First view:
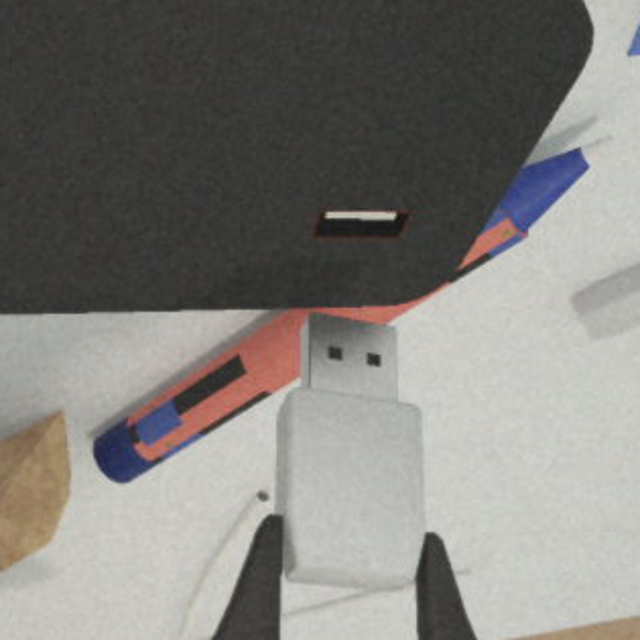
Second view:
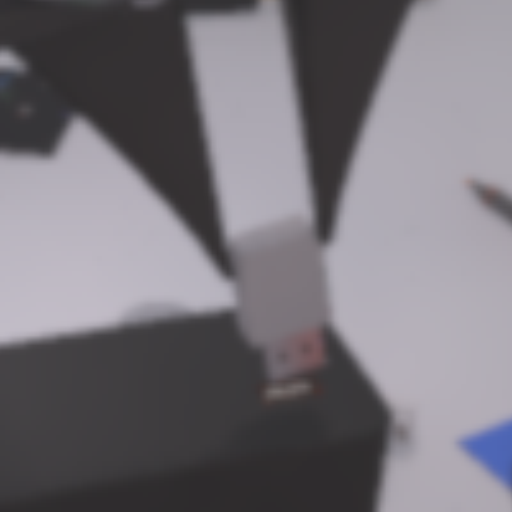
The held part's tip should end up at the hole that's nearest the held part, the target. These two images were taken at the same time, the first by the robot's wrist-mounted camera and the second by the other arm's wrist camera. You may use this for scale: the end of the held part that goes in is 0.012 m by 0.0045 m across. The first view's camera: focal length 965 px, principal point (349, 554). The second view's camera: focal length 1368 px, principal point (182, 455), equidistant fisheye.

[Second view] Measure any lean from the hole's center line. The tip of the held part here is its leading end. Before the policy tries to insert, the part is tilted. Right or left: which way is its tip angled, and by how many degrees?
Right, 10.2 degrees
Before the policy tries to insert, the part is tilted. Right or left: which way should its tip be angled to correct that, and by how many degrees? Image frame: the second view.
Left, 10.2 degrees
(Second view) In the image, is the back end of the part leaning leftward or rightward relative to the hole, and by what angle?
Leftward, 10.2°
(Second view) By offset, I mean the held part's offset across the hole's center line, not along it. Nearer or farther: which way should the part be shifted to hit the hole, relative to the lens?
Farther
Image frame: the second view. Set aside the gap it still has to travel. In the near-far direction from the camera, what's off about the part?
It's too near the camera.
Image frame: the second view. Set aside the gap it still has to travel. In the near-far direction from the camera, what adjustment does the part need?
Move it farther from the camera.
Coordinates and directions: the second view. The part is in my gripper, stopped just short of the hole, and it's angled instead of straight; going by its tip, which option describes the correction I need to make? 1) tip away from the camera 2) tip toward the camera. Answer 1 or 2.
2
